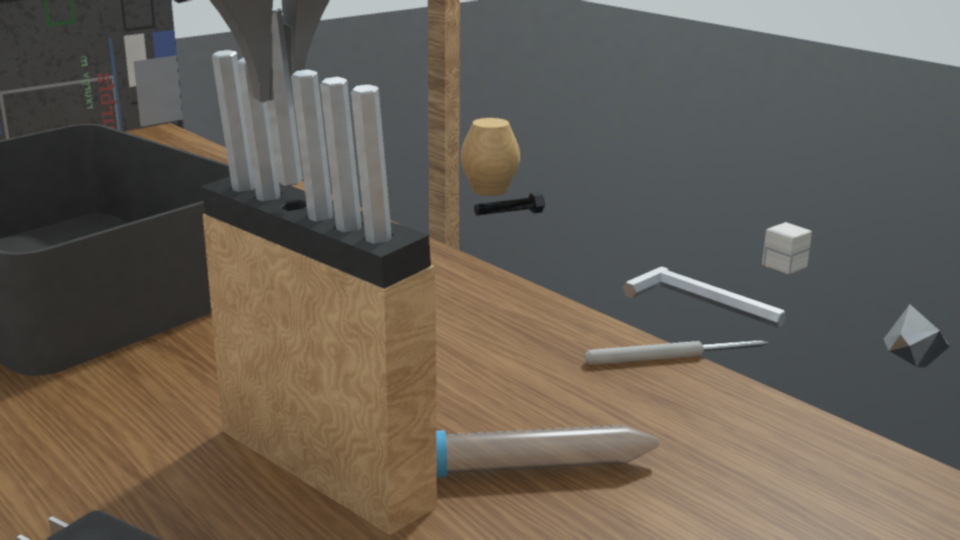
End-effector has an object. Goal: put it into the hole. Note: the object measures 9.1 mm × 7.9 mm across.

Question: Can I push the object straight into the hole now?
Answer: Yes. It's lined up and straight, so guide it straight in.
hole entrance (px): x=293, y=205
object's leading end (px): x=290, y=182
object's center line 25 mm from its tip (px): x=282, y=116
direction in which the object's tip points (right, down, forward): [0.05, 0.90, 0.44]
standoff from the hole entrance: 9.0 mm
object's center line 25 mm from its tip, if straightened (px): x=281, y=116
